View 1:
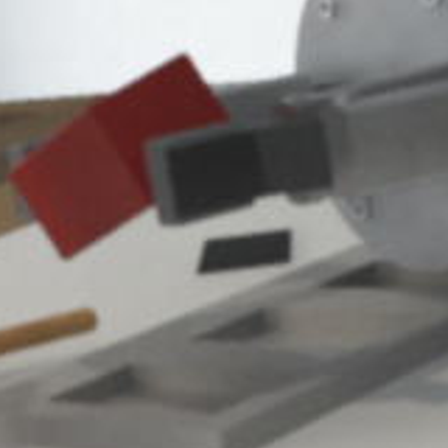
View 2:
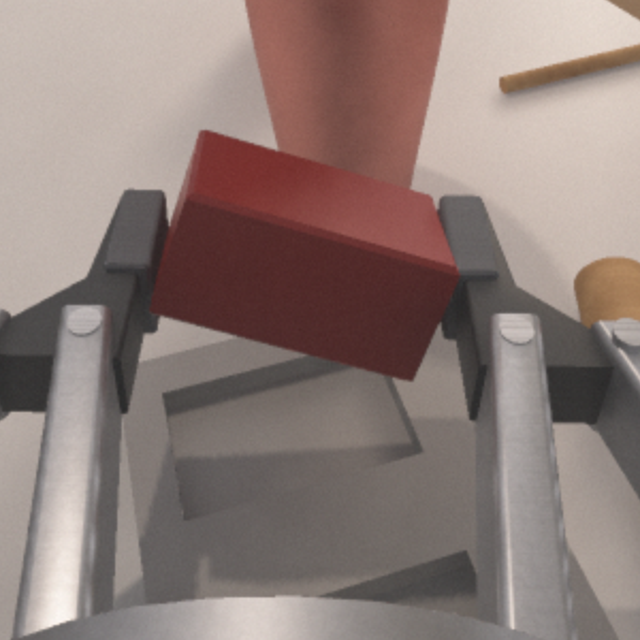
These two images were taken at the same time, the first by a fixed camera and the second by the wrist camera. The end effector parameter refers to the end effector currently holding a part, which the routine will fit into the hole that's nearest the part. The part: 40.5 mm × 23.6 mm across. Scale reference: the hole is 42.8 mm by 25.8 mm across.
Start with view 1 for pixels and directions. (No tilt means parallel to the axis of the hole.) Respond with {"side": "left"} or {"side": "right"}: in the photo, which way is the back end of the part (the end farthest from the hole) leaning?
{"side": "left"}
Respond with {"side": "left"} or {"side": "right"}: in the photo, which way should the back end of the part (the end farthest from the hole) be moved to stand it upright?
{"side": "right"}
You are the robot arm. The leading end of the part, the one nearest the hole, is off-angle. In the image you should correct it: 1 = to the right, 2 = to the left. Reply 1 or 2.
2
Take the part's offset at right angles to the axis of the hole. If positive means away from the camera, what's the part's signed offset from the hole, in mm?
+2 mm
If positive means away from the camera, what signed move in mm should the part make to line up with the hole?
-2 mm
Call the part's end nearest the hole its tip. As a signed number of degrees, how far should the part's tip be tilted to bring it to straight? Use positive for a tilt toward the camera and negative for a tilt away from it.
-10°
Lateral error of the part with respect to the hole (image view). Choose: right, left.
Right
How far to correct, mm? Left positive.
2 mm
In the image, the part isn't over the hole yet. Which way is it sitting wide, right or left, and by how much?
Right, 2 mm
